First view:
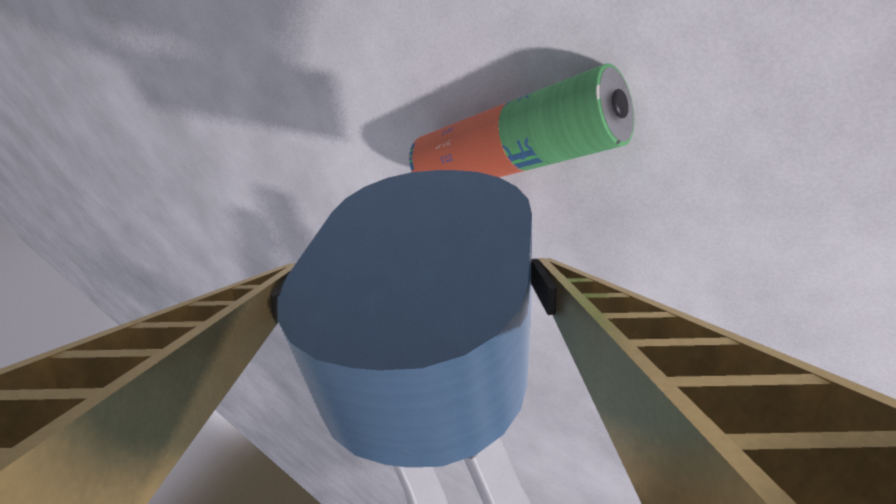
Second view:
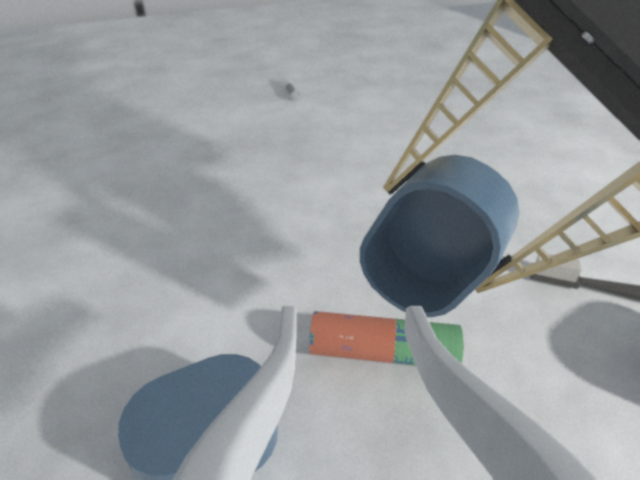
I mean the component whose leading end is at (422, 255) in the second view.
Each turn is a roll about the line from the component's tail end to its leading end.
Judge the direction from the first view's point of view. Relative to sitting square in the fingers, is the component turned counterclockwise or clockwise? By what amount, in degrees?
Clockwise, 11 deg

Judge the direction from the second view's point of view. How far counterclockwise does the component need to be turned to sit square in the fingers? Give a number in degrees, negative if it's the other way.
-11

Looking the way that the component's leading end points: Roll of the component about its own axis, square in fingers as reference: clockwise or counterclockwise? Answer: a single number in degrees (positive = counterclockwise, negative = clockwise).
-11

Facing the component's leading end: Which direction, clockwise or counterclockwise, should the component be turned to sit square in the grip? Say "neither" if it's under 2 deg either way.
Clockwise
